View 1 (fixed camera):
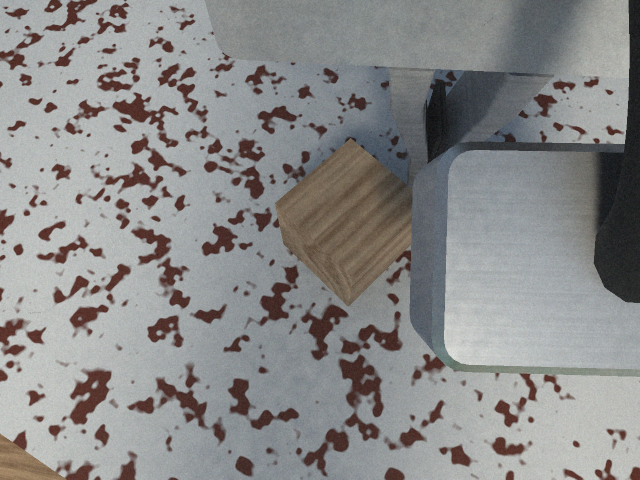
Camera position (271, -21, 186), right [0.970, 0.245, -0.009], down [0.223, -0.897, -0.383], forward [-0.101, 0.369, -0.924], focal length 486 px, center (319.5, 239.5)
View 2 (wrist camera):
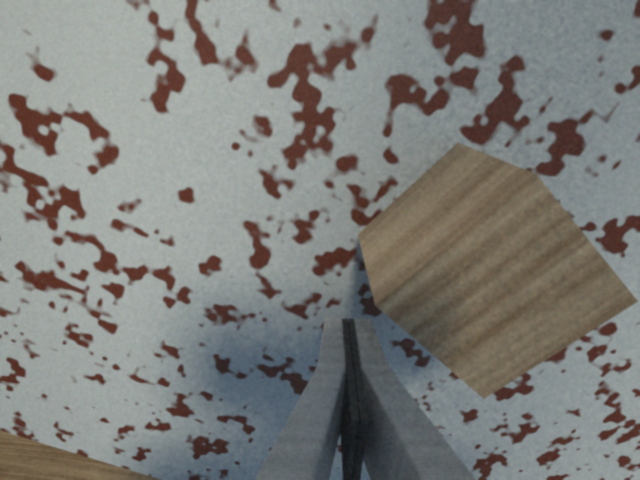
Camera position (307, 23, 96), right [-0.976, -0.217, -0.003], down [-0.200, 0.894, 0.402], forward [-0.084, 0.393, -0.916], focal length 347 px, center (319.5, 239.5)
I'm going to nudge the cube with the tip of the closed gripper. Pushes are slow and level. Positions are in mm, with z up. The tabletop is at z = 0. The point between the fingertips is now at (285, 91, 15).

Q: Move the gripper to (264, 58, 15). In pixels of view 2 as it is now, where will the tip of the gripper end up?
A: (450, 268)

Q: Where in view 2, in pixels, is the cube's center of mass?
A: (469, 261)

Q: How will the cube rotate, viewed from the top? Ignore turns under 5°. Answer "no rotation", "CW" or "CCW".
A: no rotation
